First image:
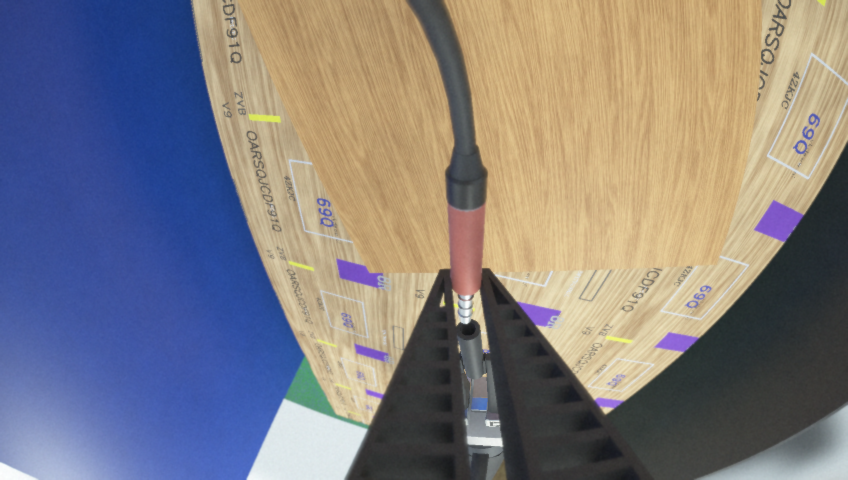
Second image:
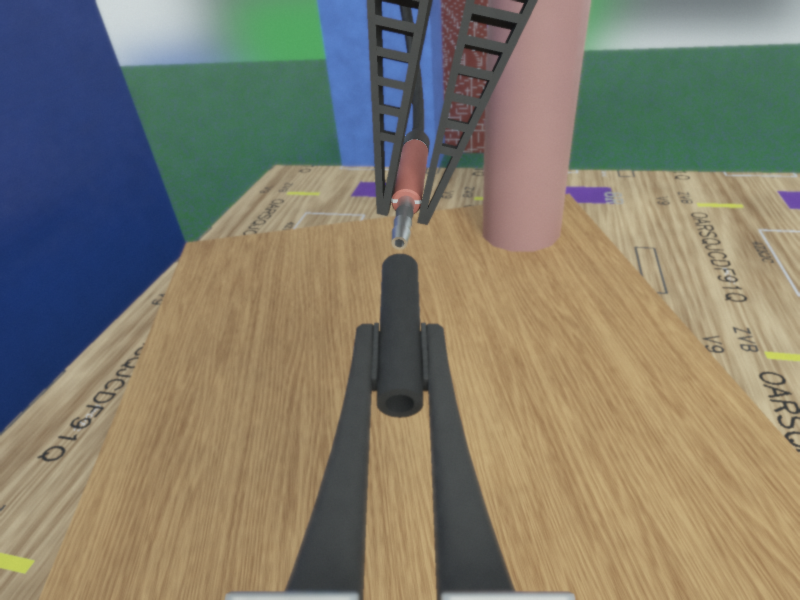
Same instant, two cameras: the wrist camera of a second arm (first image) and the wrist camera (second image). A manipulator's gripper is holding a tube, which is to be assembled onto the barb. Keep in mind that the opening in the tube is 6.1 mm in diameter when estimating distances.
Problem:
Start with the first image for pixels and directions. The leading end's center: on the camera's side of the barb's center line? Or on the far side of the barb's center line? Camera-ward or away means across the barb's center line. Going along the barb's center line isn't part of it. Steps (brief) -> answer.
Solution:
The first image: leading end at [468, 328], barb at [465, 318]
The second image: leading end at [399, 267], barb at [399, 243]
Let g be the gap along the axis, d the offset away from the first image's camera, and s the offset to the right in the first image
s ≈ 1.2 mm
In the first image it looks 4.2 mm out along the axis: 0.5 g - 0.86 d + 0.01 s = 4.2
In the second image it looks 6.4 mm out along the axis: 0.58 g + 0.81 d - 0.06 s = 6.4
Solving: g = 9.9 mm, d = 0.9 mm
=> far side
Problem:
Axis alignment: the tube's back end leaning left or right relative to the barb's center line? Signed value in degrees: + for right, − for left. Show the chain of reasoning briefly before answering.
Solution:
Leading end at [468, 328]
30 mm back along its center line: [473, 358]
If it were straight, that would be at [466, 358]
The difference has a component of 6.3 px right
At about 2.12 px/mm, that's 6.3 / 2.12 = 3.0 mm
Its back end leans asin(3.0 / 30) = 6° that way, so its leading end points left
=> 6
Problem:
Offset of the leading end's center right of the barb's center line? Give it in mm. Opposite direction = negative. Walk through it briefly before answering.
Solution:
Leading end at [468, 328], barb at [465, 318]
Gap along the axis ≈ 9.9 mm
Pushed straight on, it lands at [468, 316]
Its miss has a component of 3.3 px right
Scale that way ≈ 2.66 px/mm
Offset = 3.3 / 2.66 = 1.2 mm
=> 1.2
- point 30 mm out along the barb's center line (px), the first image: [464, 351]
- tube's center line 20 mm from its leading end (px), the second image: [399, 318]
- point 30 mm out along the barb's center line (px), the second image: [387, 314]
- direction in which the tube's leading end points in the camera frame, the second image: [0.00, -0.67, 0.74]
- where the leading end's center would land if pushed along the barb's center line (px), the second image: [403, 246]
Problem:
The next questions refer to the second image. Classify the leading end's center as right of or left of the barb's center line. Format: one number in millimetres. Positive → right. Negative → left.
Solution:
1.3
